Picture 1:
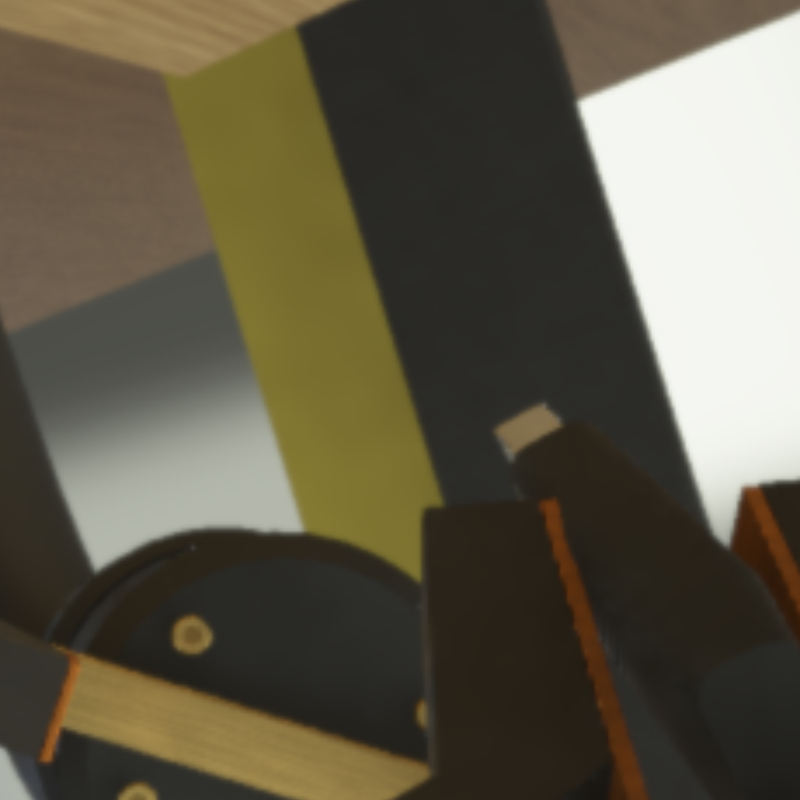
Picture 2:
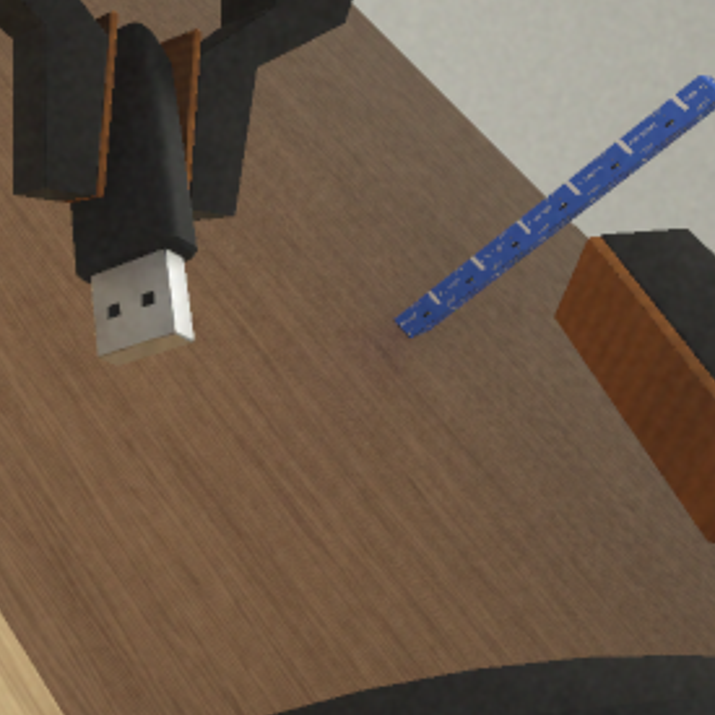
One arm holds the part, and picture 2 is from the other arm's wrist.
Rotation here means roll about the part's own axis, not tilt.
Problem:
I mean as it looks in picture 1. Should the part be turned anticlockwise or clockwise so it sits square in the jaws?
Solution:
Clockwise
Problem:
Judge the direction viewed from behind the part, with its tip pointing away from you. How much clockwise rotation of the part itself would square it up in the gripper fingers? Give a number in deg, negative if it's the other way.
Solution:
+25
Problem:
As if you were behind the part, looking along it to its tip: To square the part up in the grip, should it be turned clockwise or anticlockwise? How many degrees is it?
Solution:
Clockwise, 25°
